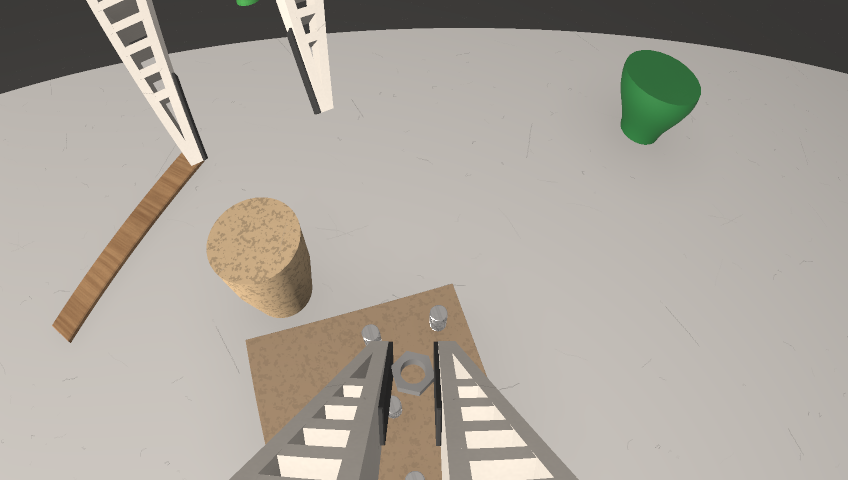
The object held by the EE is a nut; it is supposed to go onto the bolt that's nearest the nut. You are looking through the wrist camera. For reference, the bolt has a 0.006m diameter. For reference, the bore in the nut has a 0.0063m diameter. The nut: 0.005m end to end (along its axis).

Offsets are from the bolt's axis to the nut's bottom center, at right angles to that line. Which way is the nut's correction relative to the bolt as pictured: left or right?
Left
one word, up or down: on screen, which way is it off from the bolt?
up
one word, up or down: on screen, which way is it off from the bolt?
up
